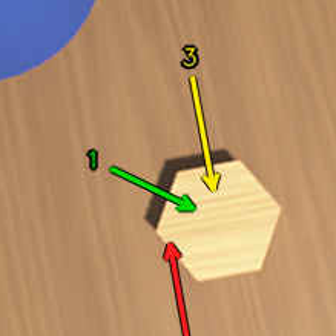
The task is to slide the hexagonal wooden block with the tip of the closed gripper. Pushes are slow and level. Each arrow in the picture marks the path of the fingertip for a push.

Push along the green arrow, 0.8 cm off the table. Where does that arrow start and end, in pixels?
From (112, 169) to (192, 208)

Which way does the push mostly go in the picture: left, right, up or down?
right

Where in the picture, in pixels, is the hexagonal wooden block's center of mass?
(219, 222)

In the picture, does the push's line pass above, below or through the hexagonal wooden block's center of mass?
Through it

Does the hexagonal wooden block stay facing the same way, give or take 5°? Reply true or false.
true
